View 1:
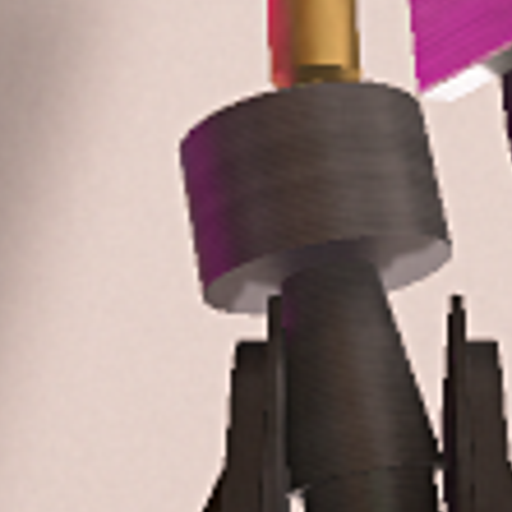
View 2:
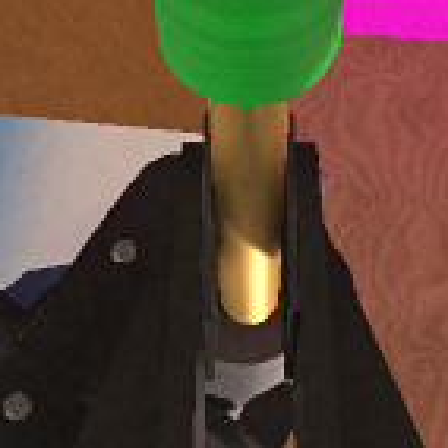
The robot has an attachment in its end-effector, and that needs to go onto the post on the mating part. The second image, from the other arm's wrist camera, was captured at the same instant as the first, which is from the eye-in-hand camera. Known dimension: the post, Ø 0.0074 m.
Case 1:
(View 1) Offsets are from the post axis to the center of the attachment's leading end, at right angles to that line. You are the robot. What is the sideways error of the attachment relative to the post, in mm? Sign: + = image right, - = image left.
-1.4 mm

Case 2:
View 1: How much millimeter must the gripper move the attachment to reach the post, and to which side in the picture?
1.4 mm to the right

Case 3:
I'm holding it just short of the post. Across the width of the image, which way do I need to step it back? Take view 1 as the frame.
To the right.

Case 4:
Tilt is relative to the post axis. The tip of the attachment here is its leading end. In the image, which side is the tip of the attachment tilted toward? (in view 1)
Left

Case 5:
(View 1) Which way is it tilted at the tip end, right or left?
left

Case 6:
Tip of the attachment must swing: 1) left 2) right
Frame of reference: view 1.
2

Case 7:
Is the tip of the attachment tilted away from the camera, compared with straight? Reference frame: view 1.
Yes

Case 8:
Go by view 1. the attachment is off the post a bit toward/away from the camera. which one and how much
toward, 2.0 mm

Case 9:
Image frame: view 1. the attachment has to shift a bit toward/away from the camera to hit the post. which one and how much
away, 2.0 mm

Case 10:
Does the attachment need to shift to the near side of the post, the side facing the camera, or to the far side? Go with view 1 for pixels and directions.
far
